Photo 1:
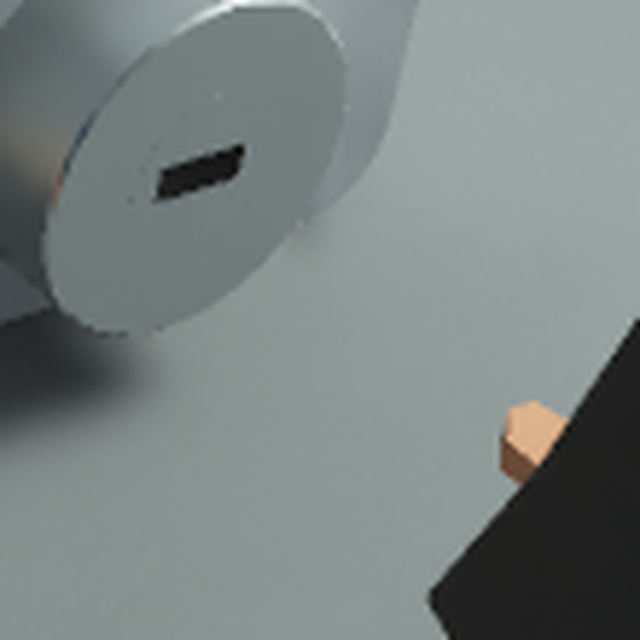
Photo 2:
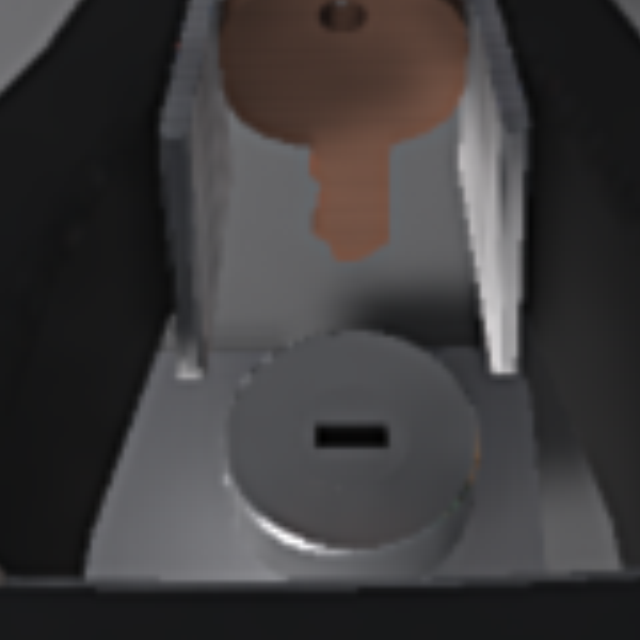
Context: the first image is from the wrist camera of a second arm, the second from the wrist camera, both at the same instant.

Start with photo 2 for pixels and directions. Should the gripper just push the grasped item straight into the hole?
Yes. It's lined up and straight, so guide it straight in.
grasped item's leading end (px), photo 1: x=517, y=419
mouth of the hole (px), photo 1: x=199, y=173
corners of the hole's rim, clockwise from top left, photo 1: x=160, y=169, x=245, y=142, x=237, y=177, x=154, y=204
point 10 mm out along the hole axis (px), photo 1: x=274, y=232
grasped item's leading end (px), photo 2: x=347, y=250
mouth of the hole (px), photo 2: x=351, y=436
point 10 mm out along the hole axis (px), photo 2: x=350, y=395
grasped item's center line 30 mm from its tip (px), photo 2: x=343, y=45
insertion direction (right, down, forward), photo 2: [0.04, 0.66, 0.75]
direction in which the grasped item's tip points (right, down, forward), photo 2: [0.04, 0.66, 0.75]
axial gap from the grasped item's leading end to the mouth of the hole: 39.8 mm
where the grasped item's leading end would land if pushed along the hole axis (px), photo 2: x=351, y=439
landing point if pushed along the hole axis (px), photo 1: x=200, y=169
